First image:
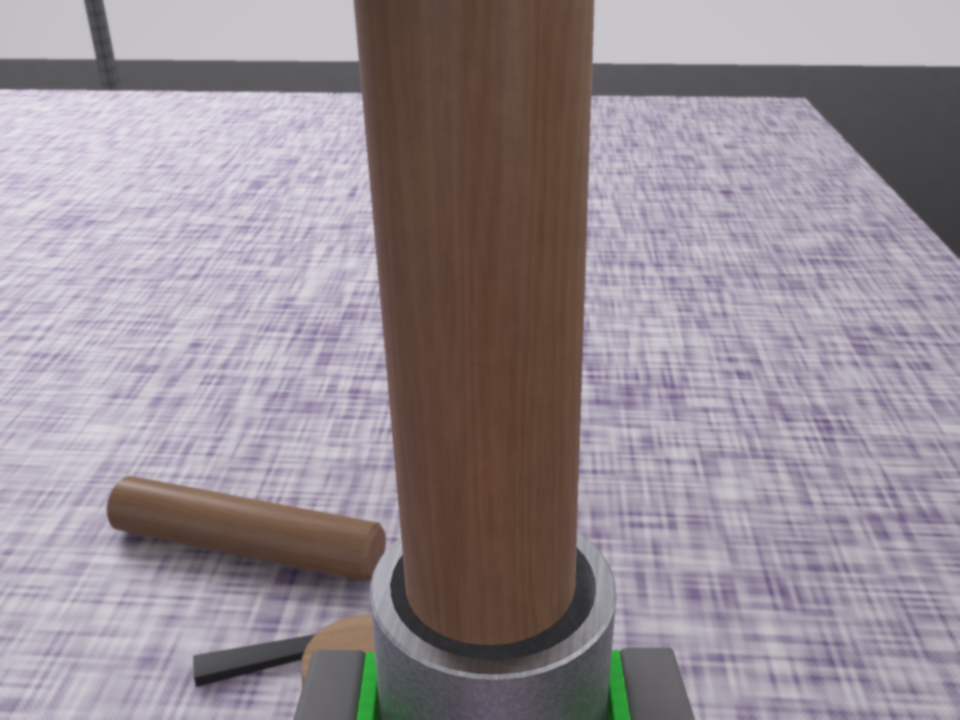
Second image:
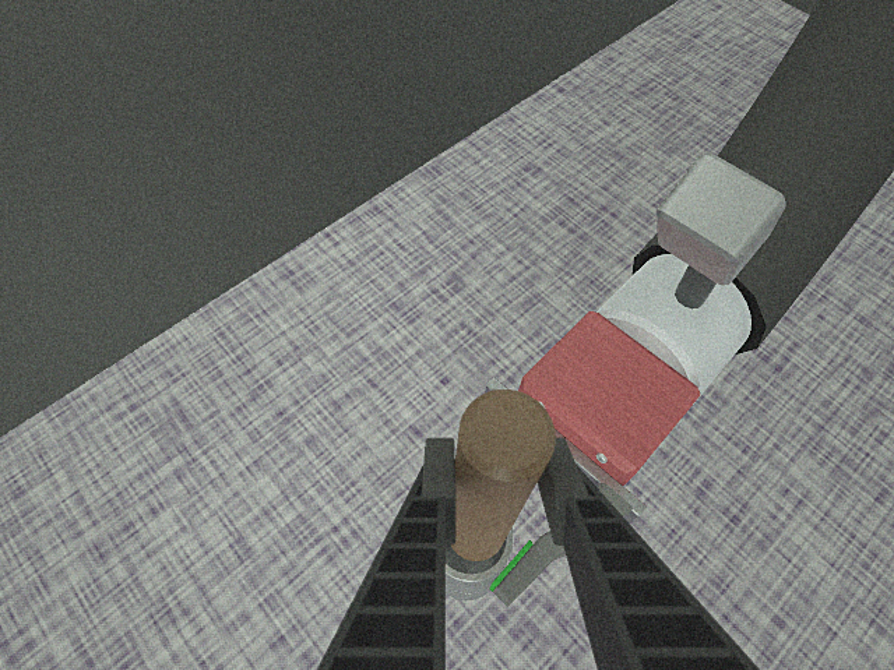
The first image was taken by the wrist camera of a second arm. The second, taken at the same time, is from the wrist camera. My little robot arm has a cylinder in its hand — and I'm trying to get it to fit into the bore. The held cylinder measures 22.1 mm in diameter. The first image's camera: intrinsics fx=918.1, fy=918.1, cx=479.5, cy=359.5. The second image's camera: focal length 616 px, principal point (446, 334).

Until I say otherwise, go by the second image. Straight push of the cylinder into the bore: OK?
Yes. It's lined up and straight, so guide it straight in.

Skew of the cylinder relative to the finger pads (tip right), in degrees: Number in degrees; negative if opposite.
-1

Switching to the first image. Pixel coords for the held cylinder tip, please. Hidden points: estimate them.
(490, 591)

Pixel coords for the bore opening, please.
(492, 581)

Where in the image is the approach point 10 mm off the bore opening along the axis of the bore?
(492, 522)

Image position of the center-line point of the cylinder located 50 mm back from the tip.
(480, 235)

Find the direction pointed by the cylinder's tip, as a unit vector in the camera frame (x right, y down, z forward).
[0.03, 0.87, 0.49]

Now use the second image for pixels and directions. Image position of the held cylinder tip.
(475, 531)

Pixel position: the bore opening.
(470, 535)

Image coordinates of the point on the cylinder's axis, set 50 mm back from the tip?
(486, 498)

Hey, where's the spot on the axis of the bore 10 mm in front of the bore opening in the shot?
(471, 530)

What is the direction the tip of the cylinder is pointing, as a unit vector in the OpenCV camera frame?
[-0.03, 0.49, 0.87]

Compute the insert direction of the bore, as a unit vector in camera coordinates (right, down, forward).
[0.00, 0.49, 0.87]

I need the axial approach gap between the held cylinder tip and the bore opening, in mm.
0.4 mm

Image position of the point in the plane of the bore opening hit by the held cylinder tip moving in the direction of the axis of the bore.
(475, 531)

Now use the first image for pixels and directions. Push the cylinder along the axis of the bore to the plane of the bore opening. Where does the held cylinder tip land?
(490, 593)

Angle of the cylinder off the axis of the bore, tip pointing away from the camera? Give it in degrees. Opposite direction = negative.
1

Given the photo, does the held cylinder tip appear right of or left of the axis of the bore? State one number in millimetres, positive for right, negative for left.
-0.3
